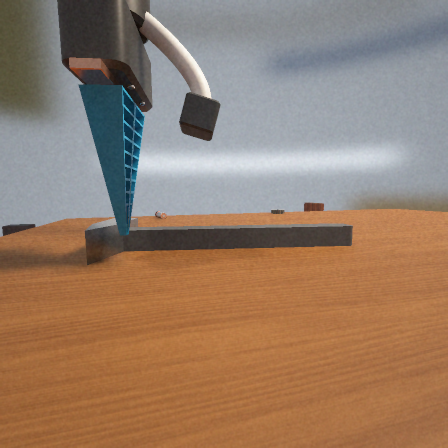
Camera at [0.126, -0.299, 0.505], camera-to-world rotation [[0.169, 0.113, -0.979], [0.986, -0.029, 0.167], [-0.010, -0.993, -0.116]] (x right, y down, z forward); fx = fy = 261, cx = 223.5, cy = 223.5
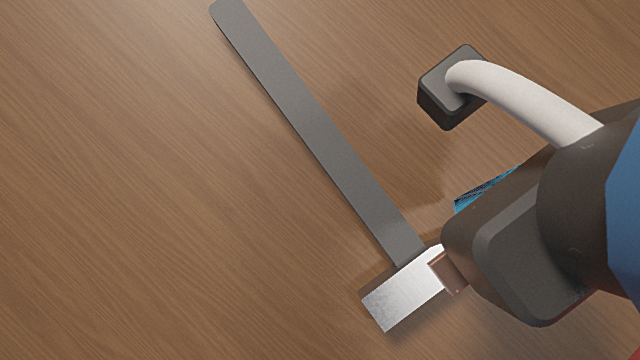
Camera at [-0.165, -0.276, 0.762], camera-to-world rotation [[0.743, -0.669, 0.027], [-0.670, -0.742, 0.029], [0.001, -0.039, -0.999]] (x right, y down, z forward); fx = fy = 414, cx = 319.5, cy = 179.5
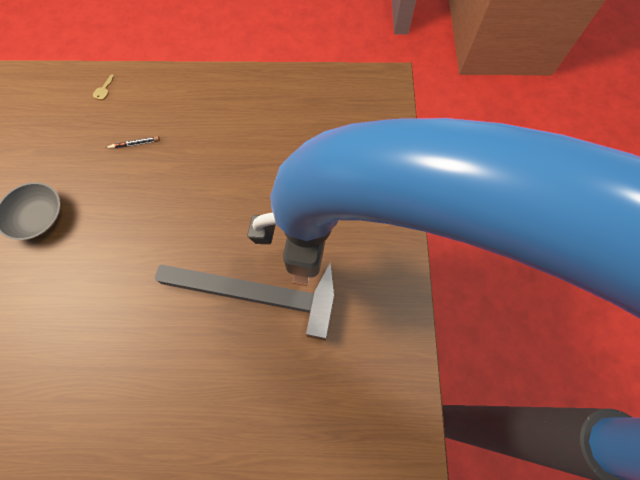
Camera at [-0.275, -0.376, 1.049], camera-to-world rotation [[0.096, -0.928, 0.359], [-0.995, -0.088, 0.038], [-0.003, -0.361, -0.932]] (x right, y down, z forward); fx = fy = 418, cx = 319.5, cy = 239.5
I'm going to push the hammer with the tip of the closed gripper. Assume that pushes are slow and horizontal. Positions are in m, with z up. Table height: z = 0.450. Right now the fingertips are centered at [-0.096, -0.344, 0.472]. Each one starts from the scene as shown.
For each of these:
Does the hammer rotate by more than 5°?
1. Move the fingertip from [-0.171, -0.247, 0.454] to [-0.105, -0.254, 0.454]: Yes
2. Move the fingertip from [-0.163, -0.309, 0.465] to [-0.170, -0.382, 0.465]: Yes
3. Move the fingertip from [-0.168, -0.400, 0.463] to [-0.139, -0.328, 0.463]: No
